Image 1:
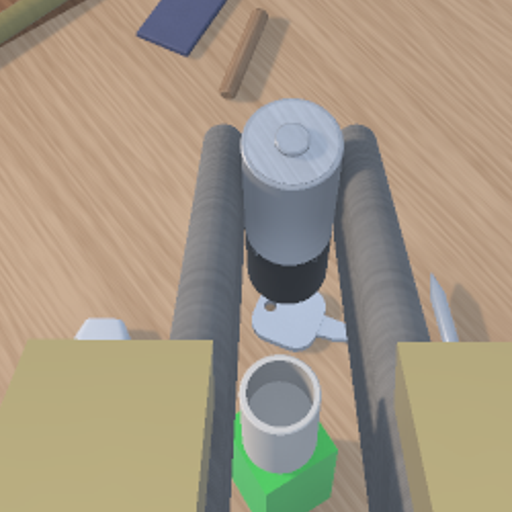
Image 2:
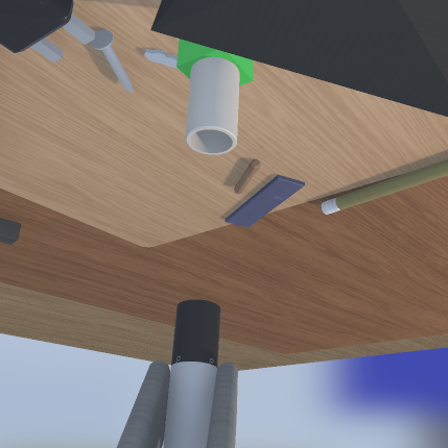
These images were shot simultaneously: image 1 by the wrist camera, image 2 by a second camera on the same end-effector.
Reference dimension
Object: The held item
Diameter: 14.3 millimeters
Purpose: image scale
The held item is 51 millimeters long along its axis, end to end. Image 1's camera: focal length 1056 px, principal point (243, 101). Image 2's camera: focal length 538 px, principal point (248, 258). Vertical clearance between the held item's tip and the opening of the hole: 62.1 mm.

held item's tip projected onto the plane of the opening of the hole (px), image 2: (208, 143)
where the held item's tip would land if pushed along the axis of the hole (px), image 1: (284, 388)
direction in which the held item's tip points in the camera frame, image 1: [0.02, 0.48, 0.88]
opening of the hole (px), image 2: (211, 141)
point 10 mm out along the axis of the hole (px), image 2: (209, 165)
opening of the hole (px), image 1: (280, 393)
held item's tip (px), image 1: (286, 266)
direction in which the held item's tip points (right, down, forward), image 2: [0.03, -0.89, 0.45]
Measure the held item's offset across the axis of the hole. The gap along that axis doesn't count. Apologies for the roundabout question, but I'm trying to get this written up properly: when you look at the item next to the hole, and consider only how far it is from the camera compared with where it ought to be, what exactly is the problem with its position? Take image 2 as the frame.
It's too far from the camera
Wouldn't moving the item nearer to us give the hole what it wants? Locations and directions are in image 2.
Yes
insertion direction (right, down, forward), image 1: [0.02, 0.58, 0.82]
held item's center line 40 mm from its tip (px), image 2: (189, 434)
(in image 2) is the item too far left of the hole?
yes
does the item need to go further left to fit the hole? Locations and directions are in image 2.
no
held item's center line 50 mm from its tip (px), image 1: (292, 141)
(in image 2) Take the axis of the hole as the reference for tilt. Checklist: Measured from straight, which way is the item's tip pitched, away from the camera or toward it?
The tip is pitched 6.4° away from the camera.
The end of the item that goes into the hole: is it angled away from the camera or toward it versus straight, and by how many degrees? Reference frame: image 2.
Away from the camera, 6.4°
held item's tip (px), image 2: (198, 307)
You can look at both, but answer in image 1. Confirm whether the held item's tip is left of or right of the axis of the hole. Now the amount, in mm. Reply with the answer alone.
right, 0.9 mm
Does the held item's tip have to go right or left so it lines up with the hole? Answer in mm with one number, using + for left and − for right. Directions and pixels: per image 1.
0.9
